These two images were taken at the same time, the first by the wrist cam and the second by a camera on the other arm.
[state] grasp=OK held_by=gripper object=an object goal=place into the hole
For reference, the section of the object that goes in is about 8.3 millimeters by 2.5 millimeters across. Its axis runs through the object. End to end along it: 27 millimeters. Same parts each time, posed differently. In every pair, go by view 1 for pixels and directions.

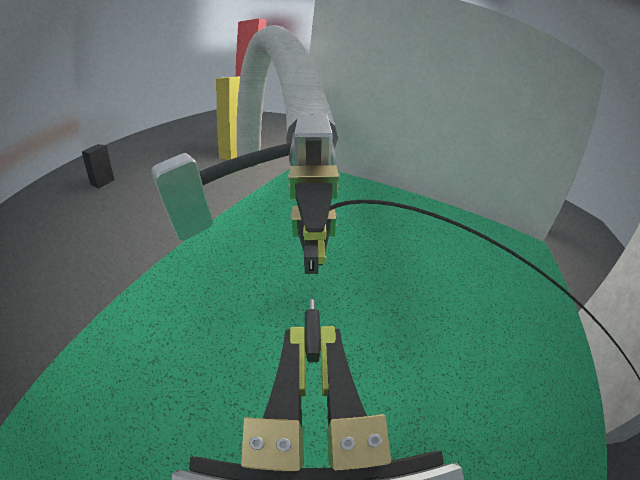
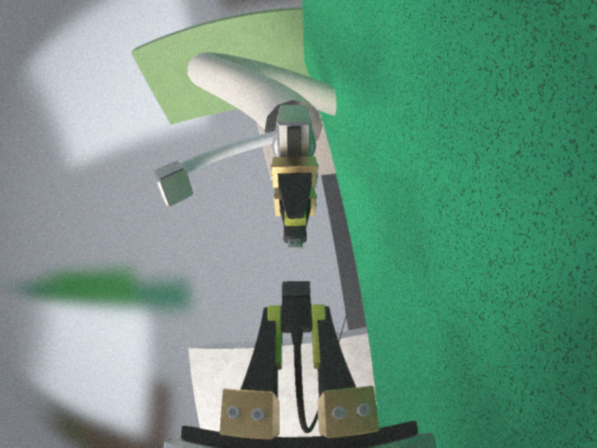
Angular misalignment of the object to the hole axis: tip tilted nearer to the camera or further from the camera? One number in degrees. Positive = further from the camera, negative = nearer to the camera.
0
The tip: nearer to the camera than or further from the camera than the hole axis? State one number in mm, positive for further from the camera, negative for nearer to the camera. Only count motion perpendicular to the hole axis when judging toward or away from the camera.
0
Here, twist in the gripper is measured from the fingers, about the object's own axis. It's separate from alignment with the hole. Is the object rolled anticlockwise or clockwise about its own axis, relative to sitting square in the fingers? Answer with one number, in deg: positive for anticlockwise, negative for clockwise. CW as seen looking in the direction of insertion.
0
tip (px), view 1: [312, 303]
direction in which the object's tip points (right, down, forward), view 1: [-0.04, -0.66, 0.75]

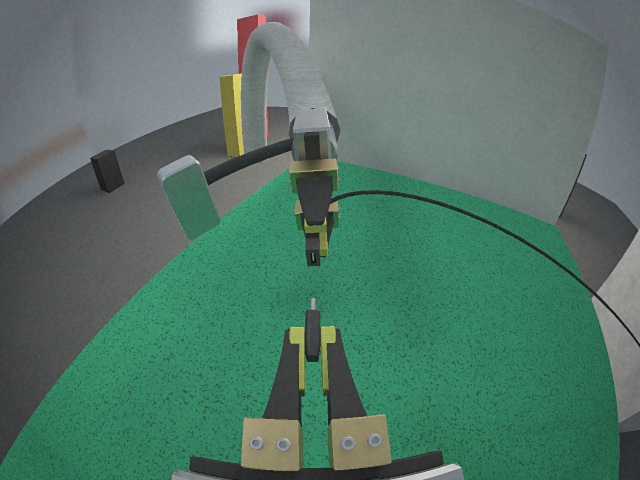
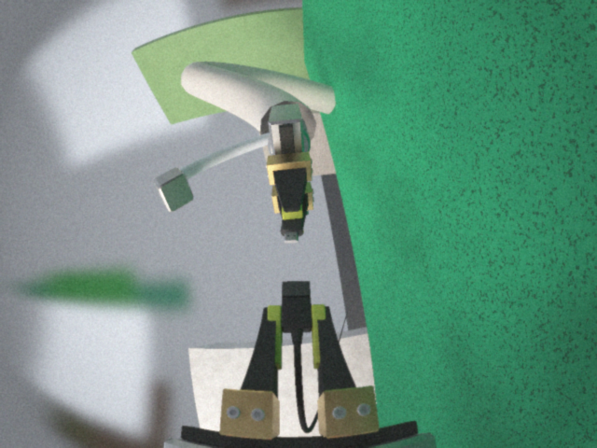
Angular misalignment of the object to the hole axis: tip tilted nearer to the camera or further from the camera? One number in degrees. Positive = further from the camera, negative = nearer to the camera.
-4
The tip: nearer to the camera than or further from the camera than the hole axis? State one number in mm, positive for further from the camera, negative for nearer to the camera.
-2
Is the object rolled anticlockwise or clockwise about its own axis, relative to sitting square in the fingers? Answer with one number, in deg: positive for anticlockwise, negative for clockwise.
0
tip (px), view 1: [313, 302]
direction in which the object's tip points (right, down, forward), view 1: [0.00, -0.74, 0.68]

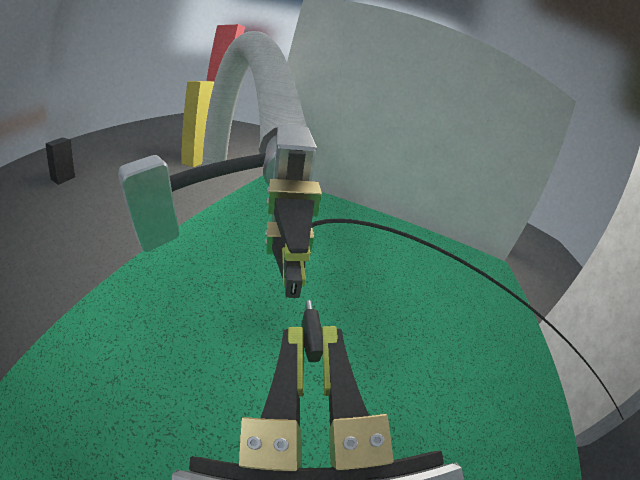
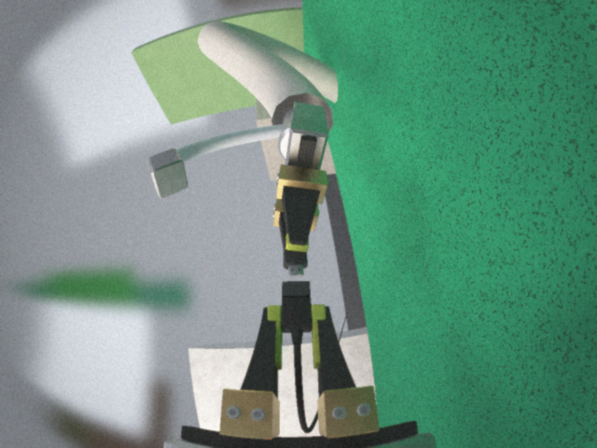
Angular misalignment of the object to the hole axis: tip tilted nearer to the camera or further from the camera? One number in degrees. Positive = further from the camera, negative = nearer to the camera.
2
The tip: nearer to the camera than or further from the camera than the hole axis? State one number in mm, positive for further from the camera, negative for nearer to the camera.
1
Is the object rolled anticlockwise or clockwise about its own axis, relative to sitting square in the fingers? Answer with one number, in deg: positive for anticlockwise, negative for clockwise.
-10
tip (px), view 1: [307, 305]
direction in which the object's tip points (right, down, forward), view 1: [-0.15, -0.60, 0.79]
